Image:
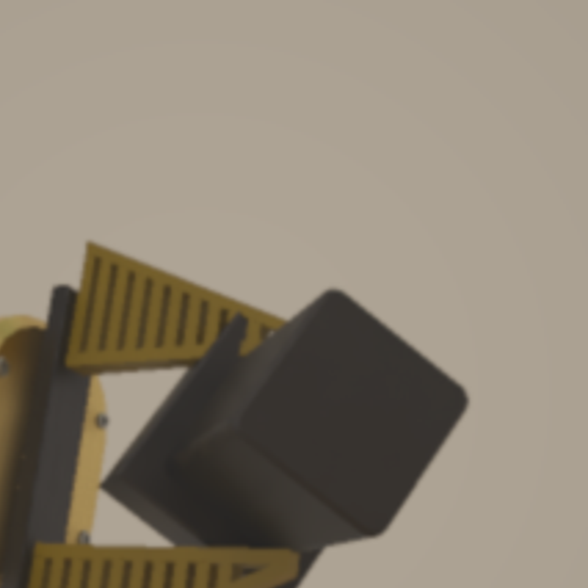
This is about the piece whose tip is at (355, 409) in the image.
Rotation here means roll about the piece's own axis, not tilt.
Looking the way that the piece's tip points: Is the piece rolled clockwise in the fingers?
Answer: No
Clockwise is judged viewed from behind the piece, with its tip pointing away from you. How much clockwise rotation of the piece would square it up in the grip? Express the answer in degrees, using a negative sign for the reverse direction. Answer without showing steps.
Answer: +28
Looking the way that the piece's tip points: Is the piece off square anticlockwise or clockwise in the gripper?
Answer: Anticlockwise
